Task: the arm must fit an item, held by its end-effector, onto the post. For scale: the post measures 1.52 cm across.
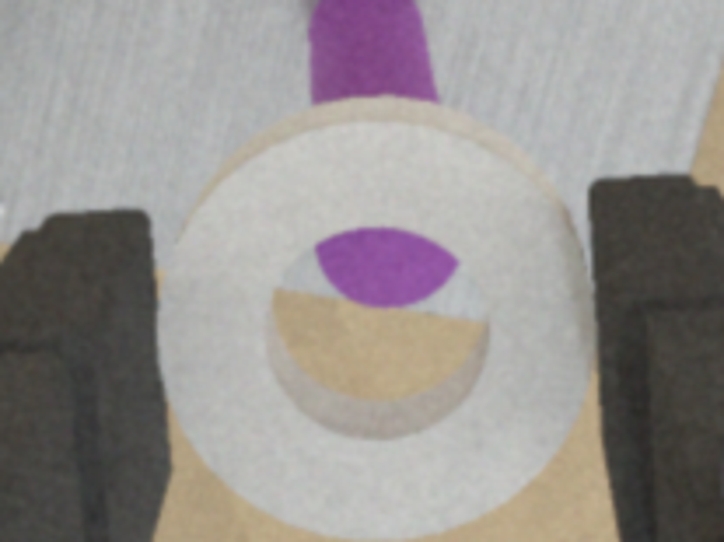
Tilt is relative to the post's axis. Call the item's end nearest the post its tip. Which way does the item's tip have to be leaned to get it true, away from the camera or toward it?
Toward
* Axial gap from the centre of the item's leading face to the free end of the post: 14 mm
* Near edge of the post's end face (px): (383, 172)

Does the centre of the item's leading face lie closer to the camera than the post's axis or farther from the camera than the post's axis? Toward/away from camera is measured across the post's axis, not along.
Closer

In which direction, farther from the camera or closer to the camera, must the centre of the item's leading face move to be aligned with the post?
Farther
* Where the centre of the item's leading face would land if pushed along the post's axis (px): (371, 217)
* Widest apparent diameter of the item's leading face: 419 px
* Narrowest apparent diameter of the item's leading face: 398 px
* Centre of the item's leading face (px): (379, 298)

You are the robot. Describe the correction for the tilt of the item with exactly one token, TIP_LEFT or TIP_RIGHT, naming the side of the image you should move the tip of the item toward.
TIP_LEFT

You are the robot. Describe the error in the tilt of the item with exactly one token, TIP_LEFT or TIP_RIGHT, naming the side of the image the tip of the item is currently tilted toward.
TIP_RIGHT
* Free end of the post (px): (390, 241)
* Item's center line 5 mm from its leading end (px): (377, 325)
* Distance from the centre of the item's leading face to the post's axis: 3 mm
